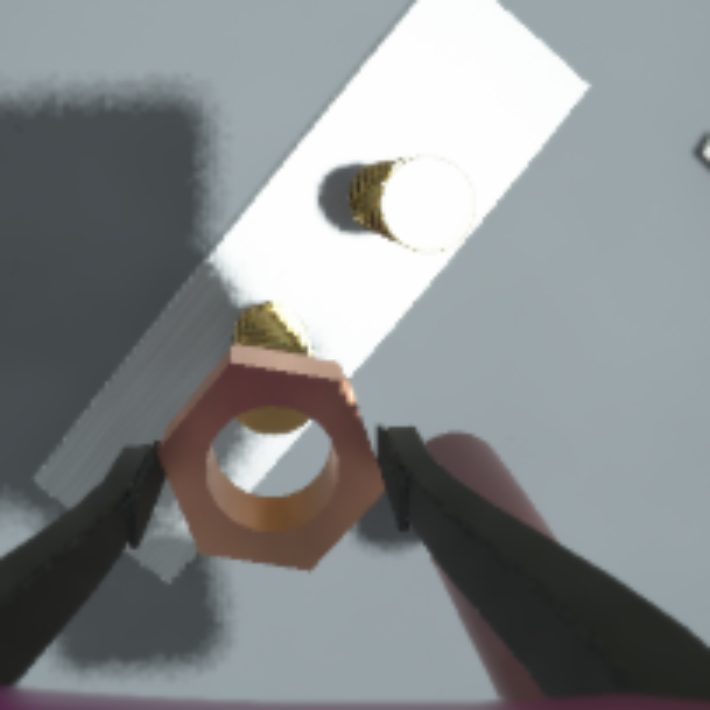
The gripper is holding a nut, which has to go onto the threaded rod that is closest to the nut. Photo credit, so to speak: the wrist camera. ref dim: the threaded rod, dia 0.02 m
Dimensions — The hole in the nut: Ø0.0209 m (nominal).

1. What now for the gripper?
Move the nut 0.5 mm to the right and 3.8 mm toward the top of the picture. Then push it straight on.

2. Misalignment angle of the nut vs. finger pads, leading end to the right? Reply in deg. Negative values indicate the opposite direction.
-1
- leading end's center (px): (271,441)
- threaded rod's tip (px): (273,390)
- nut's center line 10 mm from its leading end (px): (272,457)
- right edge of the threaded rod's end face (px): (319,392)
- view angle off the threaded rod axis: 14 degrees
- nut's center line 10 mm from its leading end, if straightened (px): (272,458)
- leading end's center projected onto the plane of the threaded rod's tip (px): (270,409)
